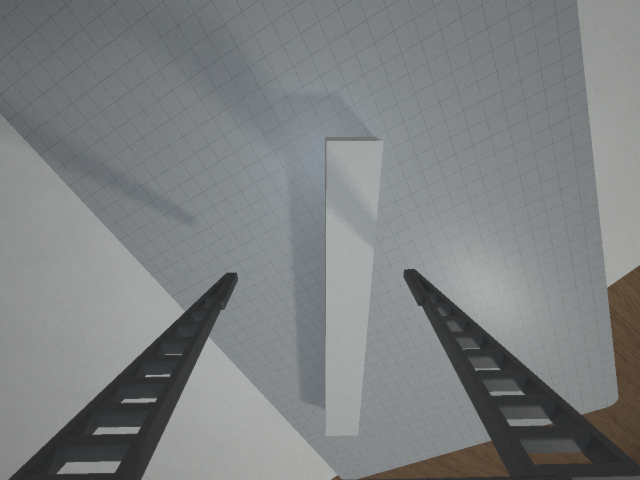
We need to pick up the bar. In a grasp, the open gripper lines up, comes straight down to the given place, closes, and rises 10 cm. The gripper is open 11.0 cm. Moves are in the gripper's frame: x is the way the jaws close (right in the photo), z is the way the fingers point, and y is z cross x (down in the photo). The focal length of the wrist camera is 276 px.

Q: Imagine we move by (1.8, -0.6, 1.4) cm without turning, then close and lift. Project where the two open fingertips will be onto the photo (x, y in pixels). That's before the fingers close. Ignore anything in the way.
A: (268, 257) and (425, 254)

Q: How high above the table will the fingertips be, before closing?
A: 1.9 cm

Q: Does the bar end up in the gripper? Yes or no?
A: Yes
